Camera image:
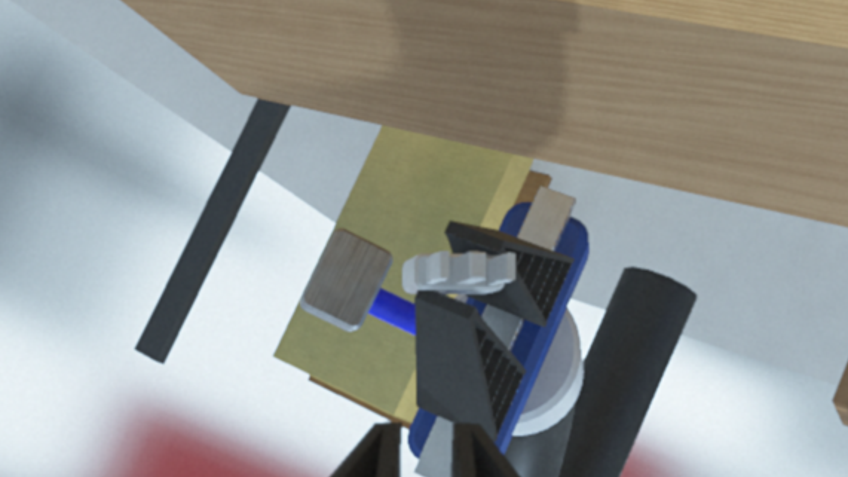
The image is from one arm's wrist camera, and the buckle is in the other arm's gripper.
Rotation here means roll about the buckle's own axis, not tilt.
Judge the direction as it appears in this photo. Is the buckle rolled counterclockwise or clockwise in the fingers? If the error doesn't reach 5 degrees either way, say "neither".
Counterclockwise
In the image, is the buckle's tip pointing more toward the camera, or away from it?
Toward
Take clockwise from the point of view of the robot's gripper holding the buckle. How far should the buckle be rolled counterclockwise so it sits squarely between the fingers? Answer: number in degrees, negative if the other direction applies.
25
